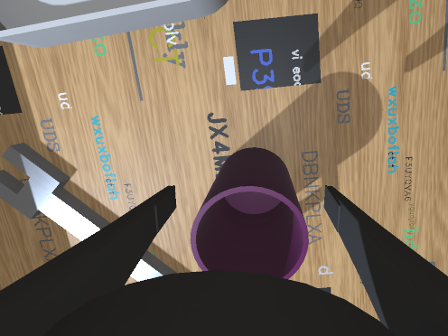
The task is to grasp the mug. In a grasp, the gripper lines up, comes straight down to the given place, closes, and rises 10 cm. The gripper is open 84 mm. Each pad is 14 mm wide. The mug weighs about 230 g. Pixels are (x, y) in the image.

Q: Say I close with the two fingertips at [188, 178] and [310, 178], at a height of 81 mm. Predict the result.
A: It slips out as the fingers close.
